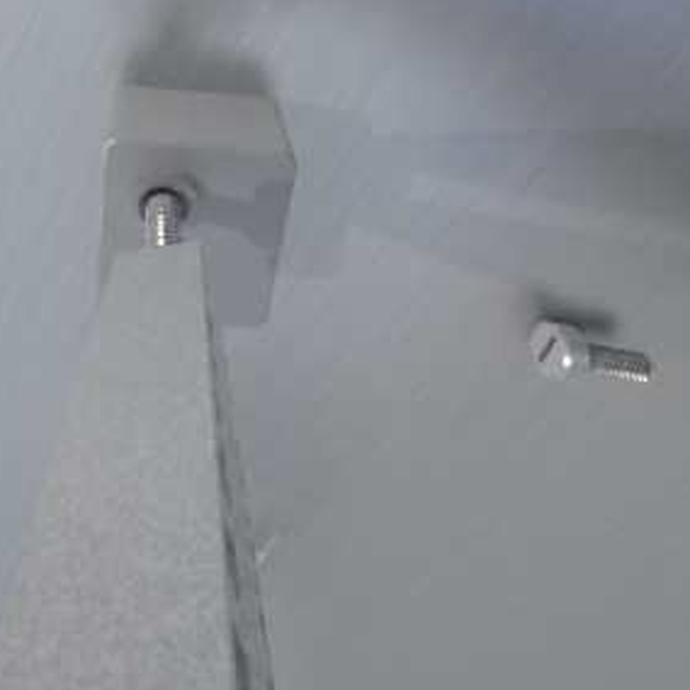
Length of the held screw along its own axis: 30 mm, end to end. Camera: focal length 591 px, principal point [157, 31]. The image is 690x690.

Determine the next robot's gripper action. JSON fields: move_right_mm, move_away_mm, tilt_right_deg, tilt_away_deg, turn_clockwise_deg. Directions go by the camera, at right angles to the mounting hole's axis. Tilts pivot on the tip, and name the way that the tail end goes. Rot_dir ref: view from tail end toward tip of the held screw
{"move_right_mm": 0.0, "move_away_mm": 0.0, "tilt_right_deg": 0, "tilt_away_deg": 0, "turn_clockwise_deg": 0}
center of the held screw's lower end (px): [163, 207]
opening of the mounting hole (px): [163, 207]
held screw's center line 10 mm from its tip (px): [163, 238]
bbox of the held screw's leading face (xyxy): [146, 193, 180, 221]
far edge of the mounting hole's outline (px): [163, 223]
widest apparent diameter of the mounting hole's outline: 39 px
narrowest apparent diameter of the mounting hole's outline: 32 px
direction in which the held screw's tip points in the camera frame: [0.02, -0.37, 0.93]
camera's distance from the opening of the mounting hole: 14.0 cm
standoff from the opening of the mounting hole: 0.2 mm
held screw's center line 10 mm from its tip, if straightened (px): [163, 238]
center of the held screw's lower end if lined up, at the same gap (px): [163, 207]
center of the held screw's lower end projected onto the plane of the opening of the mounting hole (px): [163, 207]
